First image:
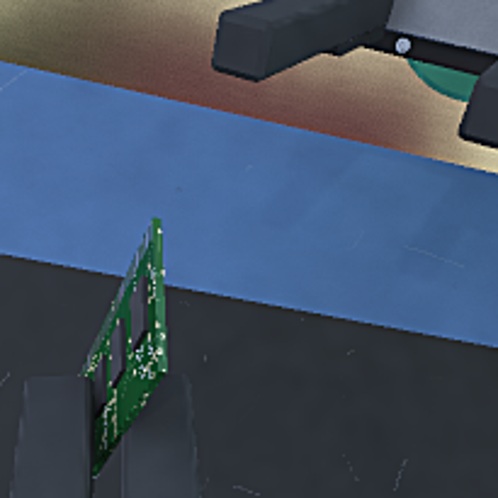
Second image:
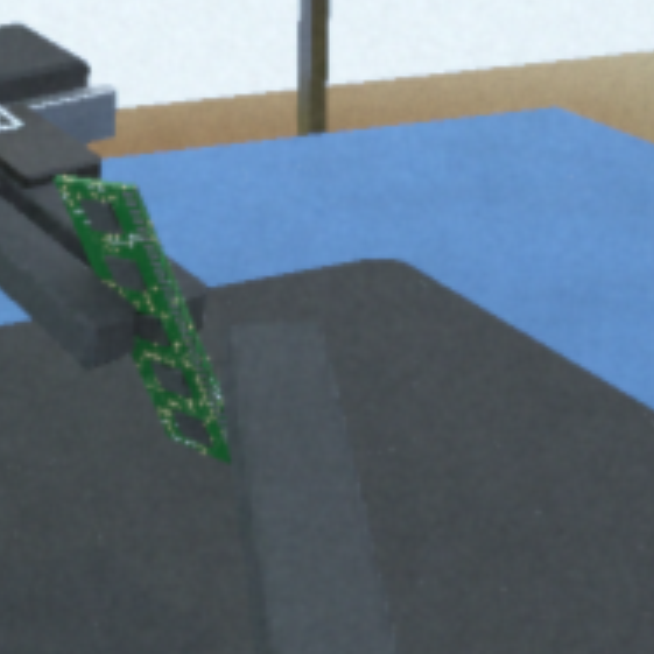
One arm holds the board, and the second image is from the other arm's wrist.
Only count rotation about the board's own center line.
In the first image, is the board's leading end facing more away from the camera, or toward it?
away
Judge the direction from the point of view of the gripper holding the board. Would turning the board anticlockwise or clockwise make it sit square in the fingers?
anticlockwise
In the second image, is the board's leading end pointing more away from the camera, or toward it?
toward
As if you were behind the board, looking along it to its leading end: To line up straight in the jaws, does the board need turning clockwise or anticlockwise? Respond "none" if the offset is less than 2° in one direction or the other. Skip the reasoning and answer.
anticlockwise
